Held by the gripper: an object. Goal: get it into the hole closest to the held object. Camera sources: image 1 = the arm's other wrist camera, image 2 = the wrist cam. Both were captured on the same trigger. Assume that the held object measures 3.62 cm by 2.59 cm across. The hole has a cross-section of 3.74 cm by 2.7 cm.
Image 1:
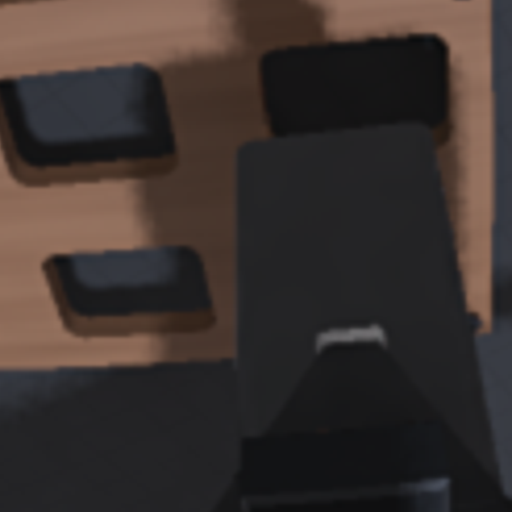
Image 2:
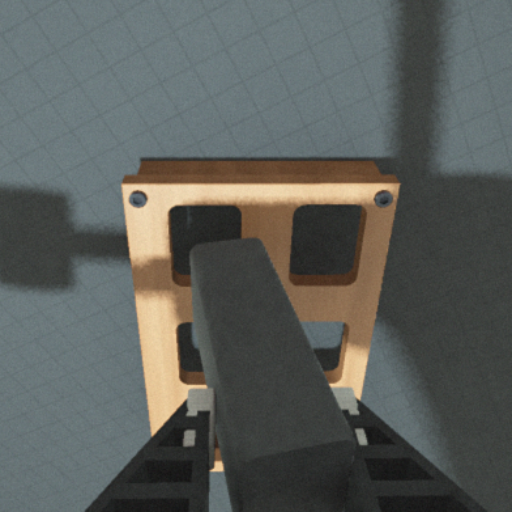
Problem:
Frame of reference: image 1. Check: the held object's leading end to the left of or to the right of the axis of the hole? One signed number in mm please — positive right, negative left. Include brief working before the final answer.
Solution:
Tip at (337, 177), hole at (357, 100)
Gap along the axis ≈ 13.7 mm
Pushed straight in, it lands at (334, 137)
Its miss has a component of 26.5 px left
Scale that way ≈ 5.03 px/mm
Offset = 26.5 / 5.03 = 5.3 mm
Final answer: -5.3

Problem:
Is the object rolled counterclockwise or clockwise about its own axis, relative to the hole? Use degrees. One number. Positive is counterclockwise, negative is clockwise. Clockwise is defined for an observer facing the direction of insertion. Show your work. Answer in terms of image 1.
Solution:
Across its tip, its midline runs from (246, 187) to (428, 166)
Matched to the hole, that would run from (246, 187) to (428, 166)
So it's rolled about 0°
Final answer: 0

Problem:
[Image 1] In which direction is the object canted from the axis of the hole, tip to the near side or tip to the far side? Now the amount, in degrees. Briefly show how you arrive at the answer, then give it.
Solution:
If it were straight, the object would be seen about 36° from end-on
It's seen about 47° from end-on
Its rear end leans 47 - 36 = 11° to the far side, so its tip points to the near side
Final answer: near side, 11°

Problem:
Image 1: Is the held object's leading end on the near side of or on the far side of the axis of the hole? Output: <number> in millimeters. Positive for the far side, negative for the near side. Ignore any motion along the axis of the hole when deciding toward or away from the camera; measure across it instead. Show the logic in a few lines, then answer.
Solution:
Image 1: tip at (337, 177), hole at (357, 100)
Image 2: tip at (227, 281), hole at (205, 247)
Let g be the gap along the axis, d the offset away from image 1's camera, and s the offset to the right in image 1
s ≈ -5.3 mm
In image 1 it looks 13.9 mm out along the axis: 0.52 g + 0.86 d + 0.02 s = 13.9
In image 2 it looks 11.6 mm out along the axis: 0.57 g - 0.07 d - 0.82 s = 11.6
Solving: g = 13.7 mm, d = 8.0 mm
Final answer: 8.0
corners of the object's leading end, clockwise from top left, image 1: (236, 141), (428, 120), (429, 208), (255, 228)
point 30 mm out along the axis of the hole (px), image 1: (368, 191)
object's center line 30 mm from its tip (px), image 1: (351, 307)
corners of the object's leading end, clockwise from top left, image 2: (191, 245), (261, 236), (258, 314), (194, 323)
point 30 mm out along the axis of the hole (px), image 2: (201, 300)
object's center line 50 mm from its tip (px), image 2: (262, 393)
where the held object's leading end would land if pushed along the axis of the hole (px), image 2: (227, 259)

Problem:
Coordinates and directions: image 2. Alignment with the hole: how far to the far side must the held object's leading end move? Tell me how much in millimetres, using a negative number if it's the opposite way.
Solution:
-4.9

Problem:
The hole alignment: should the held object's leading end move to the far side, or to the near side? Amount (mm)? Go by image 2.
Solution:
near side, 4.9 mm
